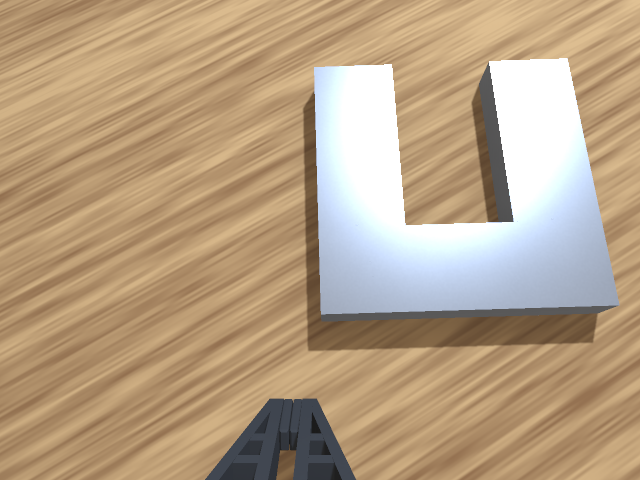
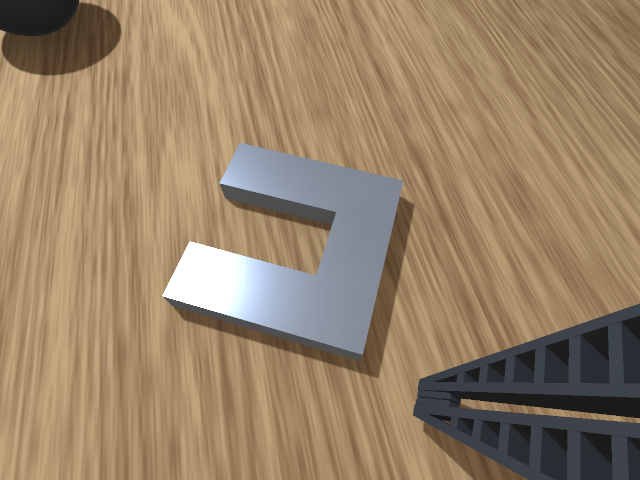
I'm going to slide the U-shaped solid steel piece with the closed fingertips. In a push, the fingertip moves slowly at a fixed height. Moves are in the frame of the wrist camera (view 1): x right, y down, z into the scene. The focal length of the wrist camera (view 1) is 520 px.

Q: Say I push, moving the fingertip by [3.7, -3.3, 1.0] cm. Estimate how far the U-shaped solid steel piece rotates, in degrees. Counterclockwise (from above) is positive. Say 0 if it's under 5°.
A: 0
